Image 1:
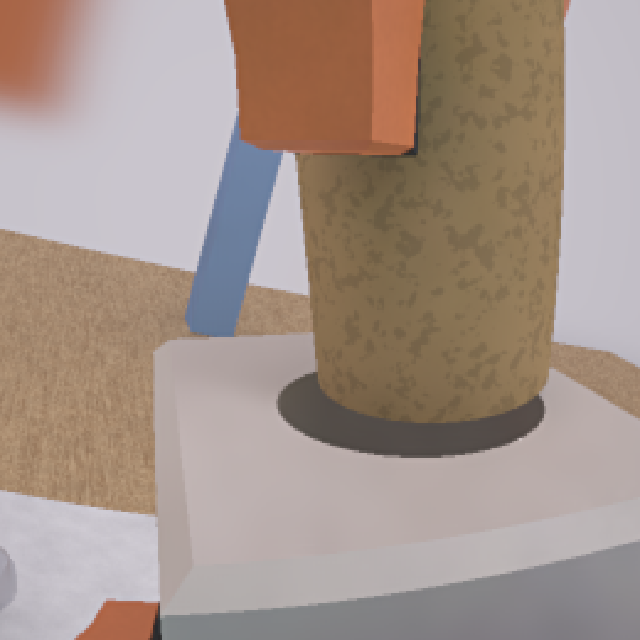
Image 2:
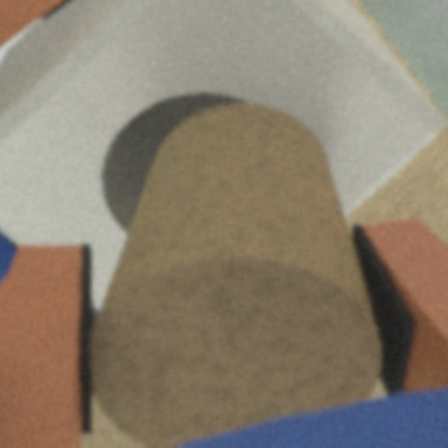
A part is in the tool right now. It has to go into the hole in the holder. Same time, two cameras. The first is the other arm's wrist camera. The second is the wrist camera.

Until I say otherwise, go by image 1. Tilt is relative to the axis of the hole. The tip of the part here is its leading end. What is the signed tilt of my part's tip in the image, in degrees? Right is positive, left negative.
2°
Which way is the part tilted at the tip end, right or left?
Right
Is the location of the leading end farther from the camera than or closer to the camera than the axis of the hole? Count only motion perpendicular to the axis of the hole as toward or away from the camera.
Farther
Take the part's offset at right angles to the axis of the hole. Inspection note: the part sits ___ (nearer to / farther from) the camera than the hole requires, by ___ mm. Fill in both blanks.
Farther from, 5.2 mm
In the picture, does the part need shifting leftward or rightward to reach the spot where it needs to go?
It needs shifting leftward.
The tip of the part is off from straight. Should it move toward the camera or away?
toward
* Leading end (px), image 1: (433,370)
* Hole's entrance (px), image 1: (411,400)
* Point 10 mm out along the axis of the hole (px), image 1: (415,305)
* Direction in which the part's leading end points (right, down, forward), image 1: [0.07, 0.98, 0.16]
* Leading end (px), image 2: (240,183)
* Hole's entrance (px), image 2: (199,180)
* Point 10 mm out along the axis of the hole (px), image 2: (201,215)
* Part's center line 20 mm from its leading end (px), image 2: (237,261)
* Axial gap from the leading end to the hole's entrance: 0.0016 m
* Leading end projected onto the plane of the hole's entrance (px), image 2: (239,178)
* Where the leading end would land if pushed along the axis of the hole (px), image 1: (432,384)
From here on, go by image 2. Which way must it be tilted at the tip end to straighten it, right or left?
left
